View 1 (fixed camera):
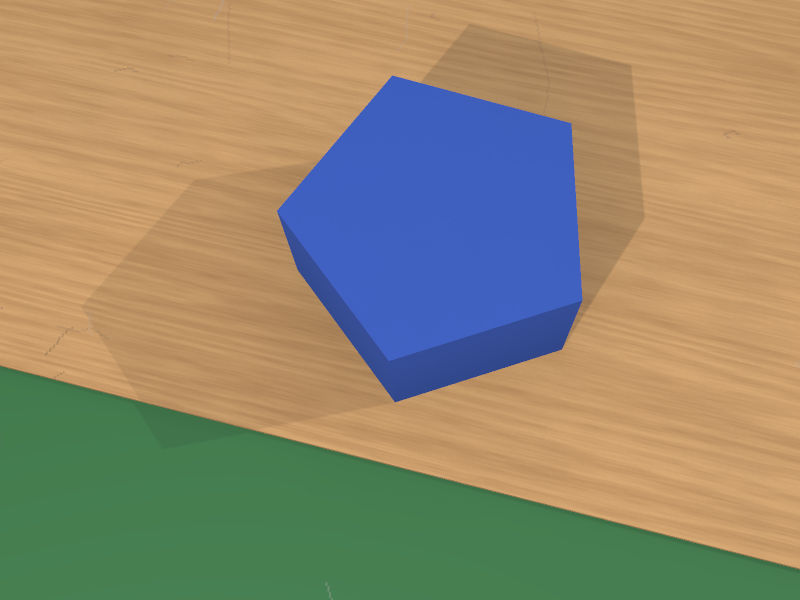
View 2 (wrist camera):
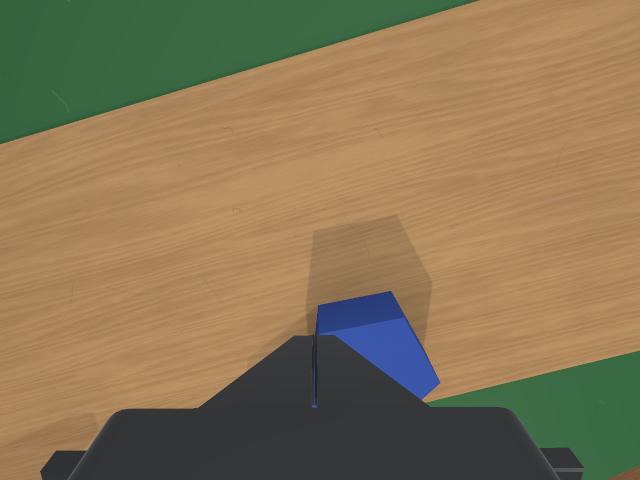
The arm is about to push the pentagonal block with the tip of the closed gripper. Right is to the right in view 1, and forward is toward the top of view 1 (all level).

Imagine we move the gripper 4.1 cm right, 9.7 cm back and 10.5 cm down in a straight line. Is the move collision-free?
No.
